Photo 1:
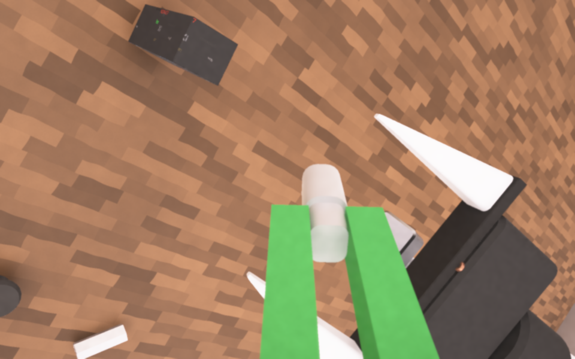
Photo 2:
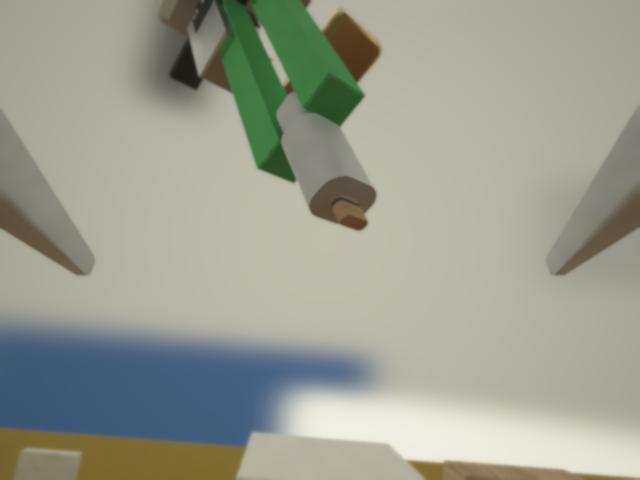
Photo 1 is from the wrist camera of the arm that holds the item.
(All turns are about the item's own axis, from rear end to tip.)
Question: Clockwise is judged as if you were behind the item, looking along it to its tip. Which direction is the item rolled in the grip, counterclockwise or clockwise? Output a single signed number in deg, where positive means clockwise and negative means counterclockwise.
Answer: 0
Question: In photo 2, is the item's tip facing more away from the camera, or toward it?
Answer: toward
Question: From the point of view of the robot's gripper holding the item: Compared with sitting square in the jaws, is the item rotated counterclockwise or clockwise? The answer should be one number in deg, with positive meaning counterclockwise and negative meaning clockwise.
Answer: 0
